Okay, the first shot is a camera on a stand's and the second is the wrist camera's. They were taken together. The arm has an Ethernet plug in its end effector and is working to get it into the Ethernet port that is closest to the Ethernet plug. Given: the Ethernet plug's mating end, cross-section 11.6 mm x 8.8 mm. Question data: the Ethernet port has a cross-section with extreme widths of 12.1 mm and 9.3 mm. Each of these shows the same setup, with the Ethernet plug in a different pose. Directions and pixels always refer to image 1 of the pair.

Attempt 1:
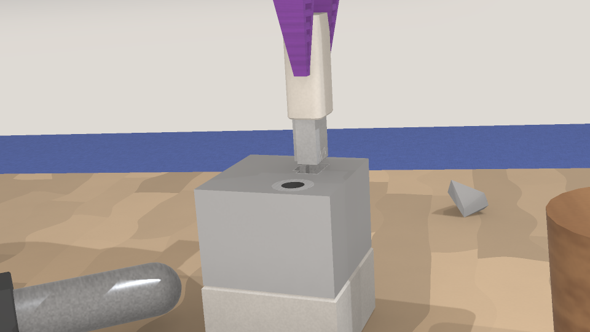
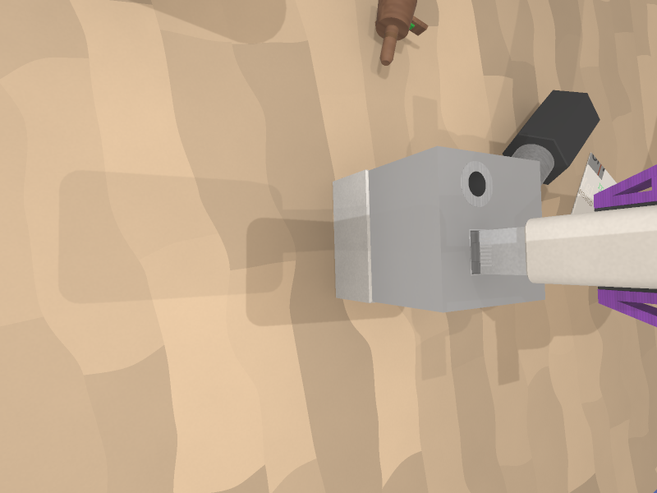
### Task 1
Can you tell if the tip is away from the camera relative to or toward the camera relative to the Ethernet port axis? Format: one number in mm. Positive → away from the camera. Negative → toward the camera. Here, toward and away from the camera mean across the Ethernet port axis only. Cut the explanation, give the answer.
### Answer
0.0

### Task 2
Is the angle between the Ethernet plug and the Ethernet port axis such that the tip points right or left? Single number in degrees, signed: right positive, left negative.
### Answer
-0.2

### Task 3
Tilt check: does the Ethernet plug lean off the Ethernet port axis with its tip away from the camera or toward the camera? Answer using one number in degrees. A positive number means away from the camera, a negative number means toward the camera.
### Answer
+0.3

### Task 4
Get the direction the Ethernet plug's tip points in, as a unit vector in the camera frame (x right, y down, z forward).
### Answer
[0.06, 0.96, 0.26]

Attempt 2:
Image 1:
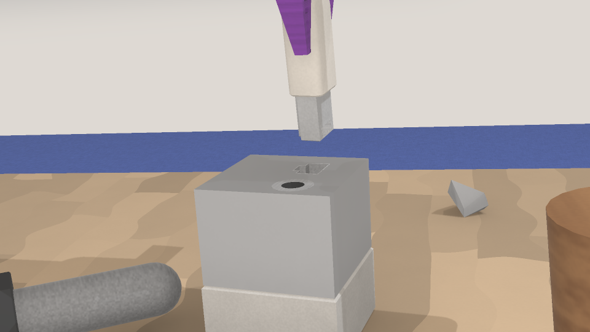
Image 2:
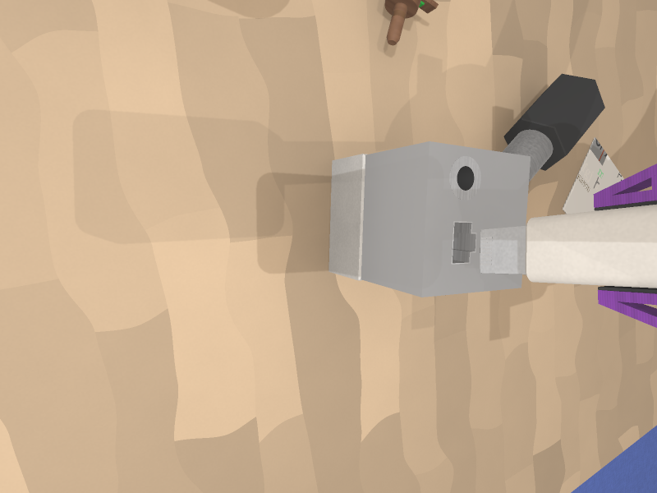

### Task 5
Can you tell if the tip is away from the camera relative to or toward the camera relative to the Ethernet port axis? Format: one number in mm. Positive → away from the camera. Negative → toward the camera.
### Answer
+1.0

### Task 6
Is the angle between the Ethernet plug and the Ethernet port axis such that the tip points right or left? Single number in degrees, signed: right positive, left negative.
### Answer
+2.3

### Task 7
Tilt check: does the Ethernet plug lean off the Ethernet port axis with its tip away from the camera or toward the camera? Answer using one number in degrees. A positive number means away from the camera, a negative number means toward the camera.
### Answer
+6.5

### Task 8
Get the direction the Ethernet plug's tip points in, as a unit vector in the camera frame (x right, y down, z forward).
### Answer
[0.10, 0.93, 0.36]
